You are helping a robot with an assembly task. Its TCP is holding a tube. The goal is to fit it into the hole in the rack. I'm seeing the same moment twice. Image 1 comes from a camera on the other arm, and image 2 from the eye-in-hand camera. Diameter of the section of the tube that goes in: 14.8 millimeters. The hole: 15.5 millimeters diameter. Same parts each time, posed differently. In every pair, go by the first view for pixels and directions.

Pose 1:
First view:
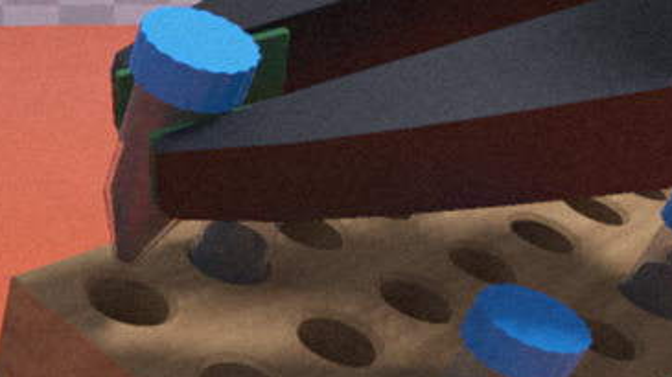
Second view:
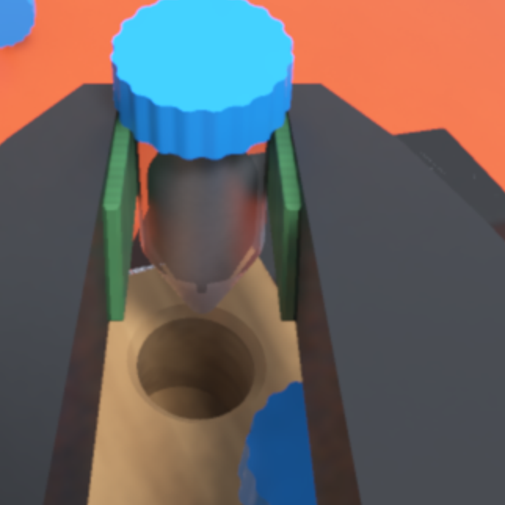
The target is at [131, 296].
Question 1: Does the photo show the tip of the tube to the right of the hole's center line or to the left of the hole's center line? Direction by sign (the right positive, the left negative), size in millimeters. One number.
-3.0

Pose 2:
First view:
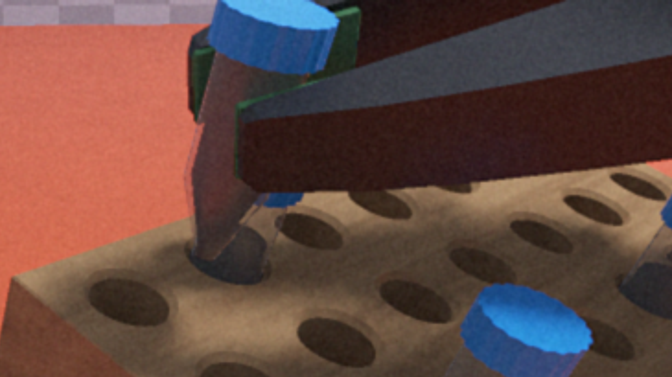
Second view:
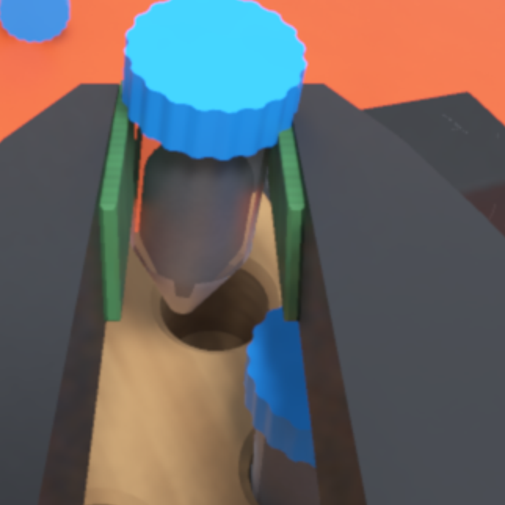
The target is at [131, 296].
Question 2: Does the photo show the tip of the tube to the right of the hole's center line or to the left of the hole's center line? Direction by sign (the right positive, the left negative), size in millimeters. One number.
10.5
